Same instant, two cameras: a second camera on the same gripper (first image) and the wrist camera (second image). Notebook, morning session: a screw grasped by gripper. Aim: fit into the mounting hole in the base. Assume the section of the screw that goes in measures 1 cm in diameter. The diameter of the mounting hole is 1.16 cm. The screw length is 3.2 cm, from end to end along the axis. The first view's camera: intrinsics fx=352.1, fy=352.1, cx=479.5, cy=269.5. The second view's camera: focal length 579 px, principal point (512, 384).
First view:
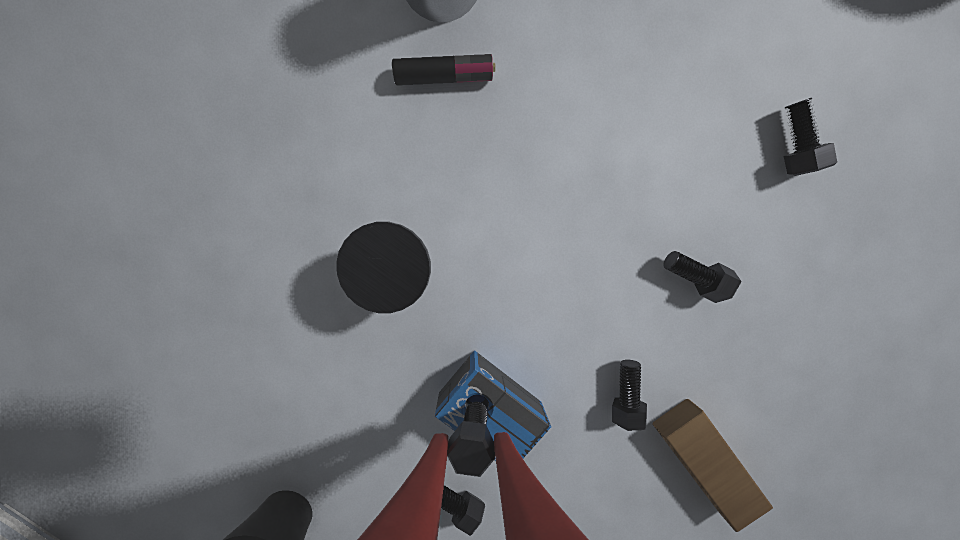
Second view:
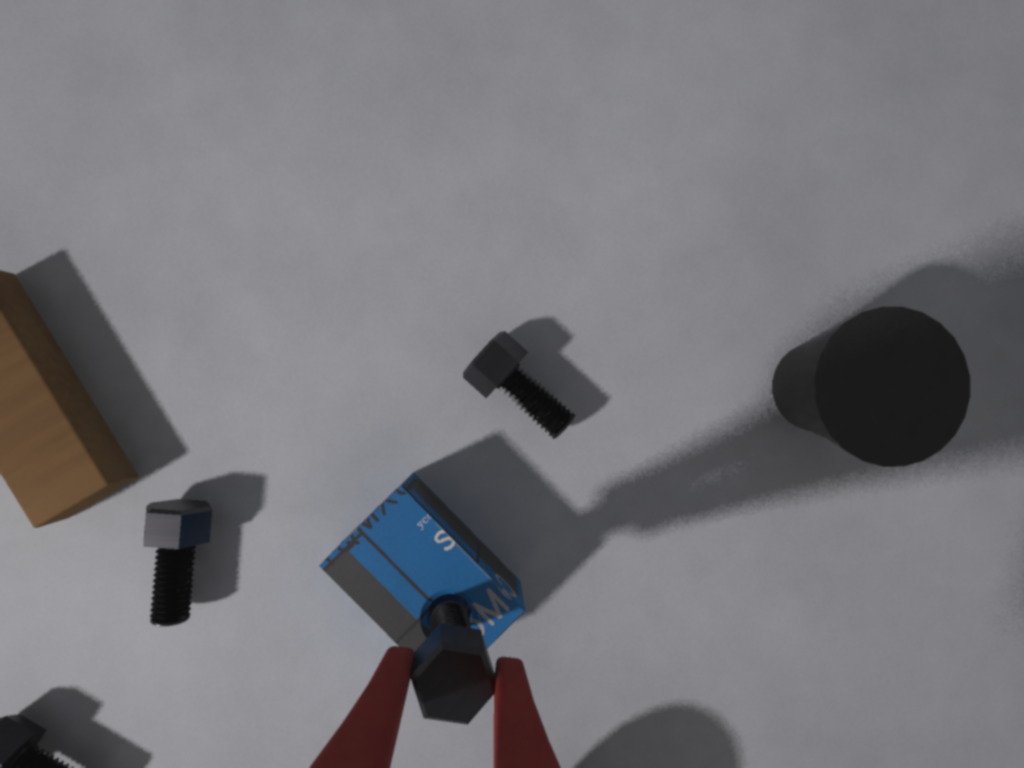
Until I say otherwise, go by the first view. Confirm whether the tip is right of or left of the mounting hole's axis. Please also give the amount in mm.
left, 0.2 mm

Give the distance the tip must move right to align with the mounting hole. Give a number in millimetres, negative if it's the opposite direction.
0.2
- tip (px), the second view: (449, 619)

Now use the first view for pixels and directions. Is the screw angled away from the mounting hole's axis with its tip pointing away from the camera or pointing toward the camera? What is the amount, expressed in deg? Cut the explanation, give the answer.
away, 1 deg
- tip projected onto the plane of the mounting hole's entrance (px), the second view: (450, 616)
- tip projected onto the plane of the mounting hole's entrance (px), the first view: (476, 409)
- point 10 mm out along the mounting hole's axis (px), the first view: (477, 420)
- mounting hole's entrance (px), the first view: (477, 408)

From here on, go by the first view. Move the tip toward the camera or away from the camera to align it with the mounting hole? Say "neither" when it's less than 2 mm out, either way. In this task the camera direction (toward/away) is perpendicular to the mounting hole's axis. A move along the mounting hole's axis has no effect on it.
neither
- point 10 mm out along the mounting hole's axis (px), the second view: (446, 635)
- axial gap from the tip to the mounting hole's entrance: 1.6 mm
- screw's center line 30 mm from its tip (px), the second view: (454, 680)
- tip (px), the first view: (476, 411)
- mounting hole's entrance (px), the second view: (449, 618)

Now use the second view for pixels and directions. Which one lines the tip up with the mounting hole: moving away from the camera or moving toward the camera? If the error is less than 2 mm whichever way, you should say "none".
none
